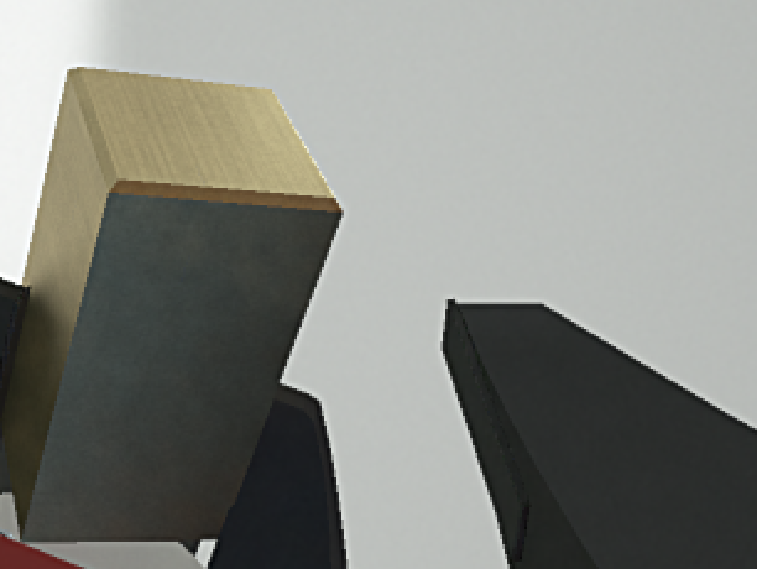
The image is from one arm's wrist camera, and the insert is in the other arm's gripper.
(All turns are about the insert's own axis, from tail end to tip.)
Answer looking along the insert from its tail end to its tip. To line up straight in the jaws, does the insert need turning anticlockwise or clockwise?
anticlockwise
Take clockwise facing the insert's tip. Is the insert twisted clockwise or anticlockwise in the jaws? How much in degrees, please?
anticlockwise, 29.6 degrees
